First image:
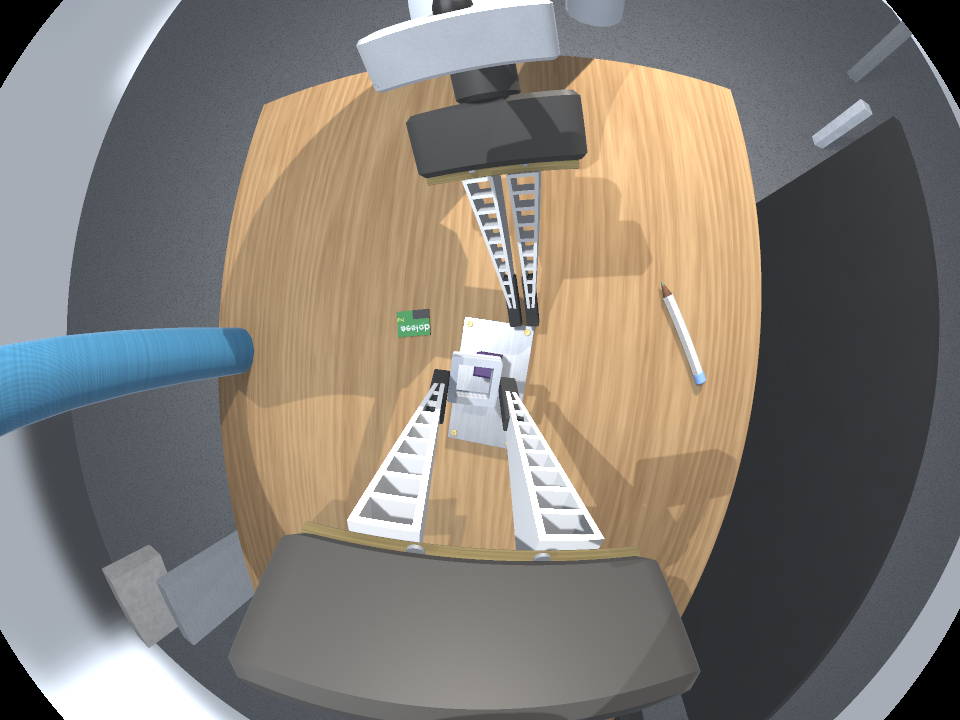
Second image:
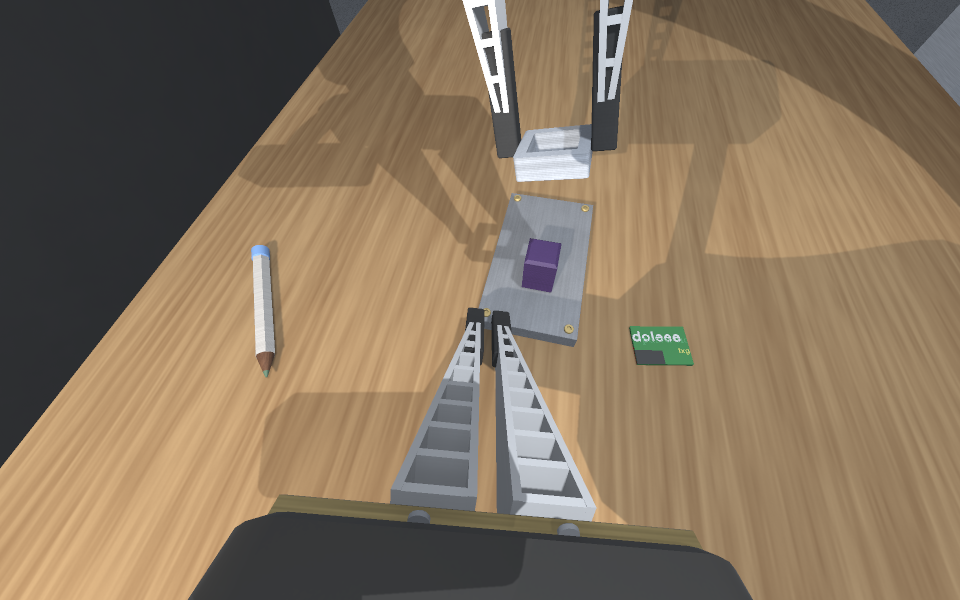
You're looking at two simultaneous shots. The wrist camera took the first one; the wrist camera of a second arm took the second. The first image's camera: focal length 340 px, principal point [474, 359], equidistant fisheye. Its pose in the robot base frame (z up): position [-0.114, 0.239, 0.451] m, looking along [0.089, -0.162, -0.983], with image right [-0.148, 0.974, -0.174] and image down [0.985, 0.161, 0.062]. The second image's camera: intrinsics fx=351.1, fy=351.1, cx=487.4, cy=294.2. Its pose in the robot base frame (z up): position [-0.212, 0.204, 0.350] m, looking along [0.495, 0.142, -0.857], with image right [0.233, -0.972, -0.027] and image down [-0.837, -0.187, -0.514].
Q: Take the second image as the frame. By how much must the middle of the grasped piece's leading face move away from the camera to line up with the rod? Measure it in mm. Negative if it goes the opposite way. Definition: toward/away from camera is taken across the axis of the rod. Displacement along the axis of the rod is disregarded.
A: -1

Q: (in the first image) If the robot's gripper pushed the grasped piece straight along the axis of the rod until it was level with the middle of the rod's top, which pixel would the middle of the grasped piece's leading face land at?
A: [487, 368]

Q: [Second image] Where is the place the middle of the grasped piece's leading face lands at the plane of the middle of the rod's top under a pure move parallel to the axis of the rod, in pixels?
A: [541, 249]

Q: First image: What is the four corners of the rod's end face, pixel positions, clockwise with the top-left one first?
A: [477, 354], [497, 358], [494, 377], [474, 374]

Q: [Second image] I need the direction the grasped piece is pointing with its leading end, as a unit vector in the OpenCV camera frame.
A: [0.18, 0.72, 0.67]

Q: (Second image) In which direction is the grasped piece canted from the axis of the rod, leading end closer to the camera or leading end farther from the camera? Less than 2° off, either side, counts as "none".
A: closer

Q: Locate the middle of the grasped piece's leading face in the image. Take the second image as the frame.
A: [555, 164]

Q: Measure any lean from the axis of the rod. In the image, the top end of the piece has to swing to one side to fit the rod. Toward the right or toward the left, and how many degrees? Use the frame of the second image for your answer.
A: Toward the right, 12°

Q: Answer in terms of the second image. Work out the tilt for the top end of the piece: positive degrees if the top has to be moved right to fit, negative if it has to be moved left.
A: +12°

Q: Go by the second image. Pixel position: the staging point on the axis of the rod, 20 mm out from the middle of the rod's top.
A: [547, 227]

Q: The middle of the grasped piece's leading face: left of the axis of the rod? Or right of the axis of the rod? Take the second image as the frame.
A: left

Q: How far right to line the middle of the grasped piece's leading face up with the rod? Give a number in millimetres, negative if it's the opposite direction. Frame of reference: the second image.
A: 1

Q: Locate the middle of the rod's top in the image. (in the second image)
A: [543, 251]

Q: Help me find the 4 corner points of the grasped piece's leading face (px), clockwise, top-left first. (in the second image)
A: [528, 152], [593, 147], [588, 178], [515, 182]

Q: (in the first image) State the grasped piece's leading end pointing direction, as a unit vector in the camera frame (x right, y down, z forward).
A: [-0.01, -0.32, 0.95]

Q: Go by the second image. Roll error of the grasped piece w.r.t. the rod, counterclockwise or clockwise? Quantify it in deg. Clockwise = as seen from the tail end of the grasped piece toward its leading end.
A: 0°

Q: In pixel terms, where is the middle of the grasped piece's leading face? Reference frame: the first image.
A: [474, 376]

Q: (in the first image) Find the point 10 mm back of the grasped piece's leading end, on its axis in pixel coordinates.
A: [474, 382]

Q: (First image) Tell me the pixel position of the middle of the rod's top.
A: [485, 366]

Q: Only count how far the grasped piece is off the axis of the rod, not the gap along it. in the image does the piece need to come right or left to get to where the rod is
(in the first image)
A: left
